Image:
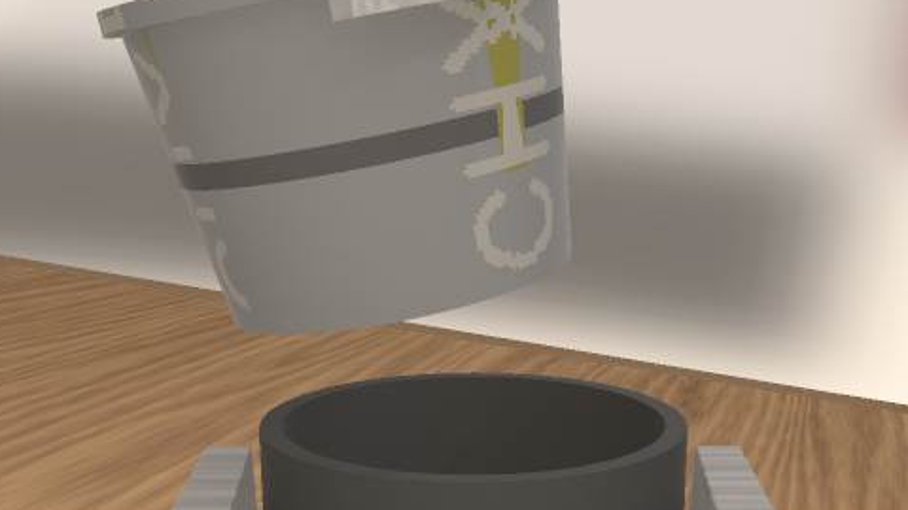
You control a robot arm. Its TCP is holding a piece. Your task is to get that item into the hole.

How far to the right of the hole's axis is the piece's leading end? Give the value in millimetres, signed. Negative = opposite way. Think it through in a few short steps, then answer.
Leading end at (403, 282), hole at (474, 418)
Gap along the axis ≈ 13.0 mm
Pushed straight in, it lands at (405, 417)
Its miss has a component of 68.8 px to the left
Scale that way ≈ 10.4 px/mm
Offset = 68.8 / 10.4 = 6.6 mm
Answer: -6.6
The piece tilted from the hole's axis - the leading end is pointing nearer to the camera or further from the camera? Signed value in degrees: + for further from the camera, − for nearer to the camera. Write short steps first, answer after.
If it were straight, the piece would be seen about 81° from end-on
It's seen about 79° from end-on
Its rear end leans 81 - 79 = 2° nearer to the camera, so its leading end points further from the camera
Answer: 2
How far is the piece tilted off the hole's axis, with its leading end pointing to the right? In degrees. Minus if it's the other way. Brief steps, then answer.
Leading end at (403, 282)
20 mm back along its center line: (355, 64)
If it were straight, that would be at (399, 59)
The difference has a component of 43.3 px to the left
At about 11.29 px/mm, that's 43.3 / 11.29 = 3.8 mm
Its rear end leans asin(3.8 / 20) = 11° that way, so its leading end points to the right
Answer: 11
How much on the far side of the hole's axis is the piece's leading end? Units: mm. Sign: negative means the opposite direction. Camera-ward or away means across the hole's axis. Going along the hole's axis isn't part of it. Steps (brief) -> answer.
Leading end at (403, 282), hole at (474, 418)
Gap along the axis ≈ 13.0 mm
Pushed straight in, it lands at (405, 417)
Its miss has a component of 2.2 px further from the camera
Scale that way ≈ 2.62 px/mm
Offset = 2.2 / 2.62 = 0.8 mm
Answer: 0.8
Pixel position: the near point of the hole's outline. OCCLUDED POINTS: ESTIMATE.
(480, 474)
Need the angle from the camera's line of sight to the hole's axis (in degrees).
75°
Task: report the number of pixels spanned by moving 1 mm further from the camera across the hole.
2.6
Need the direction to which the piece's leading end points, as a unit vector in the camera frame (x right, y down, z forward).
[0.18, 0.93, 0.33]
